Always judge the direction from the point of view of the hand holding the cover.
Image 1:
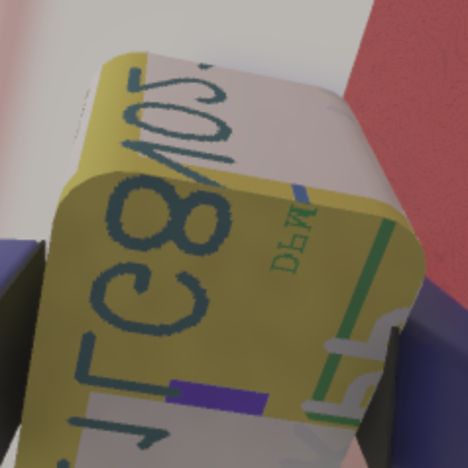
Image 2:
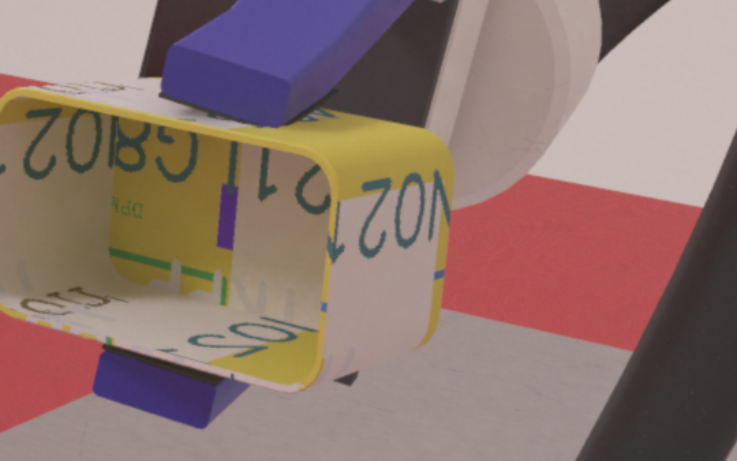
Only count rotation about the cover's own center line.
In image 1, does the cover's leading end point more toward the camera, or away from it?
away

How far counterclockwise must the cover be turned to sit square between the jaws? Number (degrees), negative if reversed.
+11

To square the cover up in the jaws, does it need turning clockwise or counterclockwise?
counterclockwise
